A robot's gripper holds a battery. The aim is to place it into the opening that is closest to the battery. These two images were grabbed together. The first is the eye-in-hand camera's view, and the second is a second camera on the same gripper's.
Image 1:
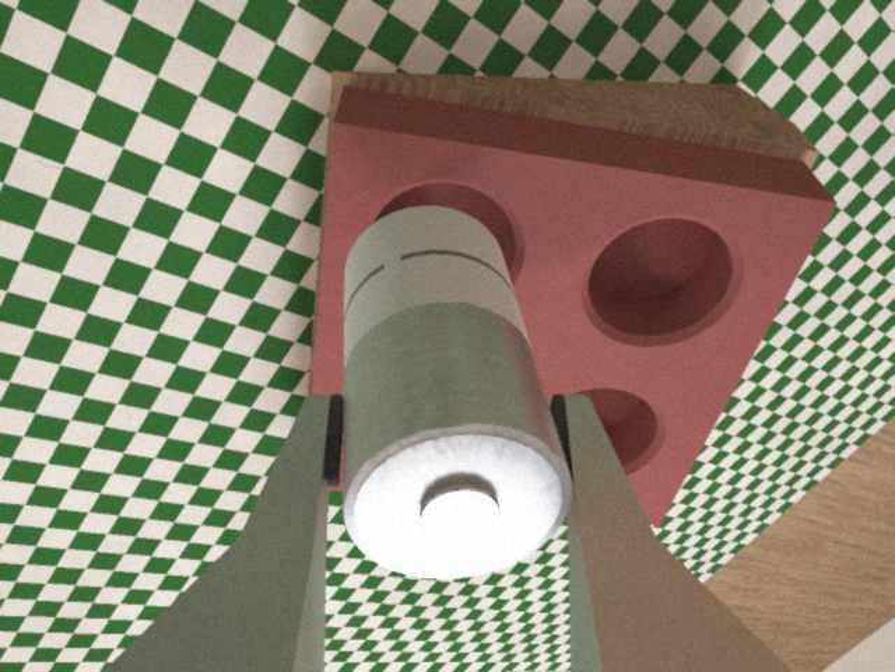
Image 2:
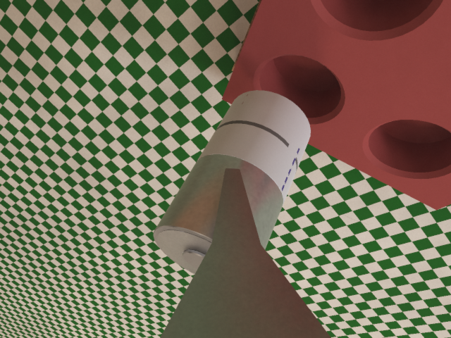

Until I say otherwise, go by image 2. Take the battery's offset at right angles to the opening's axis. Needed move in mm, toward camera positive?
3.6 mm
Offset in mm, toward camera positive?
-3.6 mm
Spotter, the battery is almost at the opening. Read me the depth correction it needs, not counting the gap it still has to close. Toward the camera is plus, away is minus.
+3.6 mm
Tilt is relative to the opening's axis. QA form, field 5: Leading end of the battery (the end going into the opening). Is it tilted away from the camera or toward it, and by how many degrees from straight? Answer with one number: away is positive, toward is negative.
6°
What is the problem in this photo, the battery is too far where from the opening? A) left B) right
A
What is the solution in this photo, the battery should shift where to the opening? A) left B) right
B
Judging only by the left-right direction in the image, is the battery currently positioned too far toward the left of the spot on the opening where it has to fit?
Yes
